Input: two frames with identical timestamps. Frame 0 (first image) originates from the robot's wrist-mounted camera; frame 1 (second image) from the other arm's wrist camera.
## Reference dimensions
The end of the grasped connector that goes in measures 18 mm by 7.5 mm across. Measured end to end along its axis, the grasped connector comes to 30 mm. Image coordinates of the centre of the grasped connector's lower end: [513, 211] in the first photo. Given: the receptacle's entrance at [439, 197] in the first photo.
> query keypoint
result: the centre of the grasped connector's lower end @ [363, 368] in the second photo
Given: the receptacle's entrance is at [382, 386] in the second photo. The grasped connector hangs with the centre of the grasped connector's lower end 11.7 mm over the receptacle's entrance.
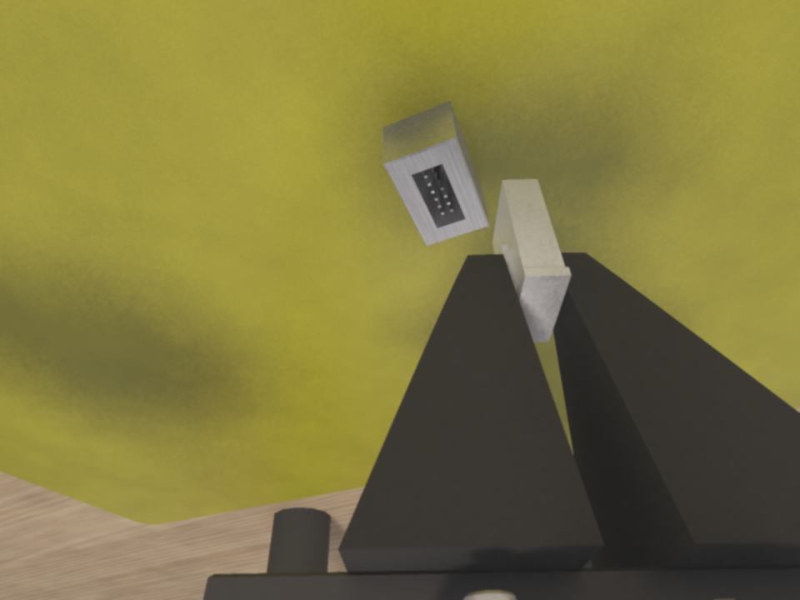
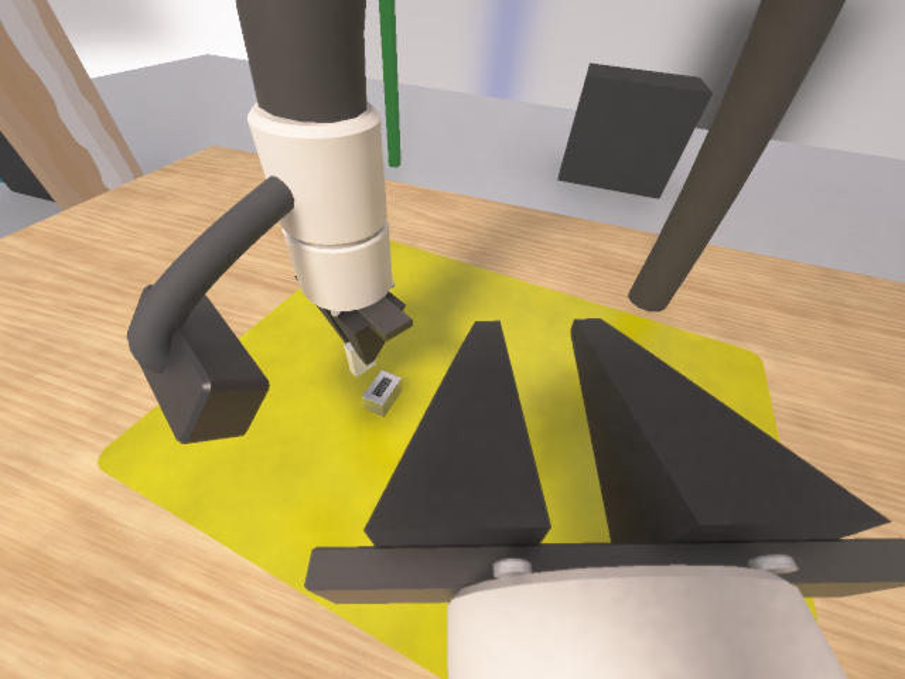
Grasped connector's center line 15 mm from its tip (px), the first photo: [524, 257]
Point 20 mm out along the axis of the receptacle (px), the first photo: [446, 253]
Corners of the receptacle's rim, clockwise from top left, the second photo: [383, 376], [392, 380], [380, 397], [371, 393]
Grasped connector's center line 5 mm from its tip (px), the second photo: [362, 364]
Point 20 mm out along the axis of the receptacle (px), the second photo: [379, 370]
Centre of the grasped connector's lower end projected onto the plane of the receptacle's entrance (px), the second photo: [365, 377]
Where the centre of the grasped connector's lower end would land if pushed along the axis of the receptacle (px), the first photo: [505, 180]
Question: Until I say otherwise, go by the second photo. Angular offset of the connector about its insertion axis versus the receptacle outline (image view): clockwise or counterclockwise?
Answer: clockwise
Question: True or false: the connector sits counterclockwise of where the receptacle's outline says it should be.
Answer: False.
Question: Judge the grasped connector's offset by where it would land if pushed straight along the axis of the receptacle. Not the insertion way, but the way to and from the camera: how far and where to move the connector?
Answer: 12 mm closer to the camera
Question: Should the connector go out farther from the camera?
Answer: No
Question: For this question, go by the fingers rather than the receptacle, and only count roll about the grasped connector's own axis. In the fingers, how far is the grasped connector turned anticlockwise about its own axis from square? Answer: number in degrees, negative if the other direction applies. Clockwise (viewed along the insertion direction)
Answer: 0
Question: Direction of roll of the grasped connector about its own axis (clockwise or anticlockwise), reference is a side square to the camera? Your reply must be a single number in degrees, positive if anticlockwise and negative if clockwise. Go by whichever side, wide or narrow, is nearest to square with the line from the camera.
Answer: 27
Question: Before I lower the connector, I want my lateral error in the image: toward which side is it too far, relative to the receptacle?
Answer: The left.
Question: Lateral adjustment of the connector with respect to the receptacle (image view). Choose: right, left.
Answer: Right
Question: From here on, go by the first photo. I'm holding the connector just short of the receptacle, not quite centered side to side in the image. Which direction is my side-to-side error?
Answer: Rightward.
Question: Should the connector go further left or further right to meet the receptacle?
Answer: left
